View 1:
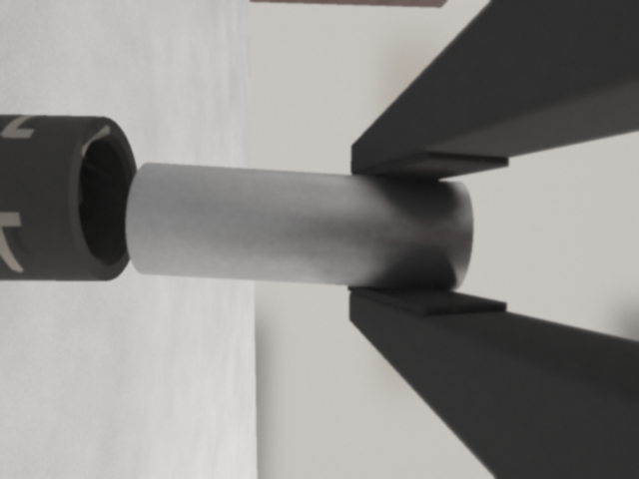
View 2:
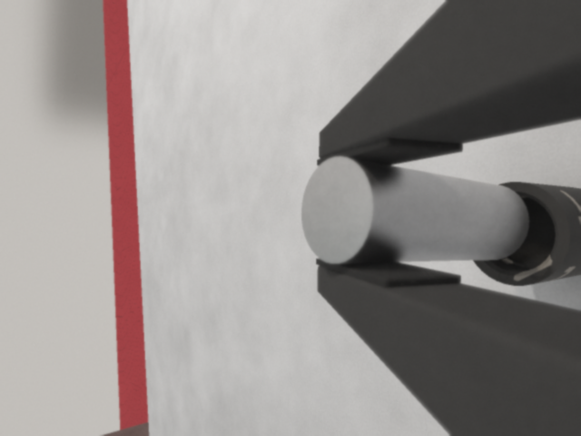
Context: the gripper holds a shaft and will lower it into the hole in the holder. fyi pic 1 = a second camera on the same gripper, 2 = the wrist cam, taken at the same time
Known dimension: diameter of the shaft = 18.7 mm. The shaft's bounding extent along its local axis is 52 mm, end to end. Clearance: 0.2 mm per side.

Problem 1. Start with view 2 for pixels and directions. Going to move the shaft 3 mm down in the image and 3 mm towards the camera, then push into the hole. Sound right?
No. Swing the shaft's tail end 3° down in the image, pivoting on its tip. Then make that move, and slide it straight in.
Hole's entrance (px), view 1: [110, 199]
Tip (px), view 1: [148, 218]
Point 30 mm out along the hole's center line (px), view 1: [299, 202]
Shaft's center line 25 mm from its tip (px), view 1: [298, 227]
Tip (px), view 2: [489, 222]
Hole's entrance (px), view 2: [511, 233]
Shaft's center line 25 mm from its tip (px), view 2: [427, 217]
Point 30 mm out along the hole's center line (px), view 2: [438, 236]
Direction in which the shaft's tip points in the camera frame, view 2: [0.80, 0.05, 0.59]
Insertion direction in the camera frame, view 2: [0.81, 0.00, 0.59]
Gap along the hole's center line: 5 mm
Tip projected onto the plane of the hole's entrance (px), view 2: [500, 222]
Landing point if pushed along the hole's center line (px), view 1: [118, 218]
